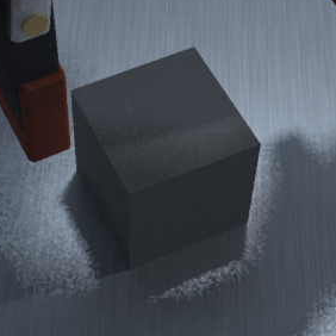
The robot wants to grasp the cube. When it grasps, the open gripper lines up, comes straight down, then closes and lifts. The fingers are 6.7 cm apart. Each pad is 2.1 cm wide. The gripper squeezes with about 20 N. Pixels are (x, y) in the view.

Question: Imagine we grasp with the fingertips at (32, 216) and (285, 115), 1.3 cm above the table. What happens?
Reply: It's held firmly, and lifts cleanly.
